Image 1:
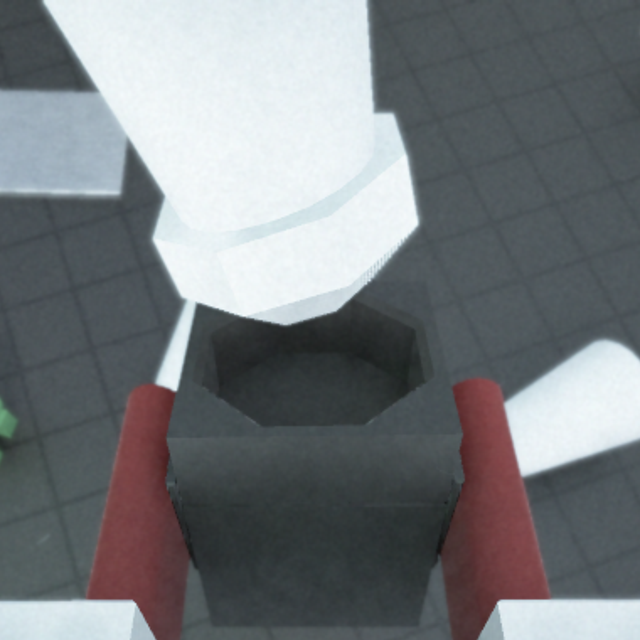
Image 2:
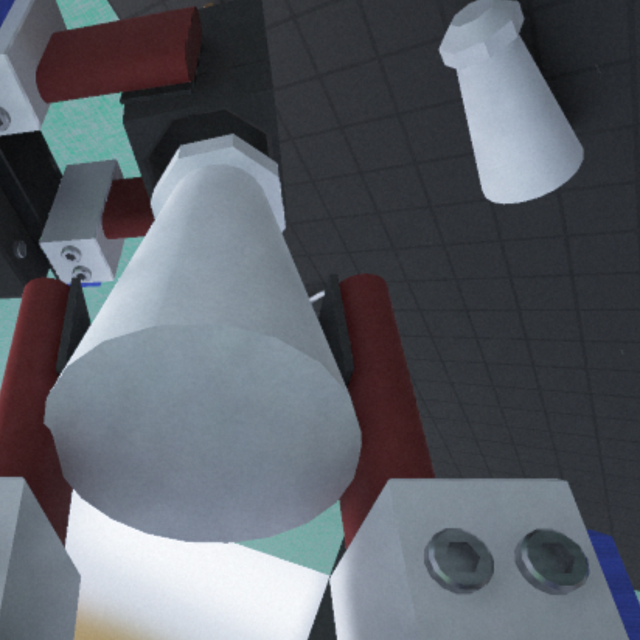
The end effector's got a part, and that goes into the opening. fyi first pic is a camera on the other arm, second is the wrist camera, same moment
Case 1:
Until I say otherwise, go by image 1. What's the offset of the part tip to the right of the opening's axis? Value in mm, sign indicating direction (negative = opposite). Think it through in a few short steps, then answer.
Leading end at (309, 285), opening at (312, 349)
Gap along the axis ≈ 7.4 mm
Pushed straight in, it lands at (310, 339)
Its miss has a component of 2.0 px to the left
Scale that way ≈ 7.96 px/mm
Offset = 2.0 / 7.96 = 0.3 mm
Answer: -0.3
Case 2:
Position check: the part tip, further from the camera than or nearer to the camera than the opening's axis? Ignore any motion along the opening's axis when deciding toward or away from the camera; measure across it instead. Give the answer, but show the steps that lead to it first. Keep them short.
Image 1: leading end at (309, 285), opening at (312, 349)
Image 2: leading end at (220, 188), opening at (210, 169)
Let g be the gap along the axis, d the offset away from image 1's camera, and s the offset to the right in image 1
s ≈ -0.3 mm
In image 1 it looks 7.3 mm out along the axis: 0.82 g + 0.57 d = 7.3
In image 2 it looks 2.0 mm across the axis (right is positive): 0.99 d + 0.17 s = 2.0
Solving: g = 7.5 mm, d = 2.1 mm
Answer: further
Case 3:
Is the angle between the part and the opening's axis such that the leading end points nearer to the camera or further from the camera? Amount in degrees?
1° further
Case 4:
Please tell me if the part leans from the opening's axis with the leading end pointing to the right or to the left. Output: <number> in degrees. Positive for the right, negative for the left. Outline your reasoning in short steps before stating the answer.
Leading end at (309, 285)
20 mm back along its center line: (250, 101)
If it were straight, that would be at (307, 89)
The difference has a component of 57.5 px to the left
At about 10.53 px/mm, that's 57.5 / 10.53 = 5.5 mm
Its back end leans asin(5.5 / 20) = 16° that way, so its leading end points to the right
Answer: 16
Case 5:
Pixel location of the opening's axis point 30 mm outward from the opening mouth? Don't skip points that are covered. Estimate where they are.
(309, 64)
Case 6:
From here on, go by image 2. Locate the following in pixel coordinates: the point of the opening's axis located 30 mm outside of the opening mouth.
(213, 265)
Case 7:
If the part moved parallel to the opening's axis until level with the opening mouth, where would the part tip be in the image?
(219, 167)
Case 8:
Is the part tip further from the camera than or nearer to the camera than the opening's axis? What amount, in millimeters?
0.6 mm nearer
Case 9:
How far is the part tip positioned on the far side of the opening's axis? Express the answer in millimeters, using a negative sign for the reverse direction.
-0.6
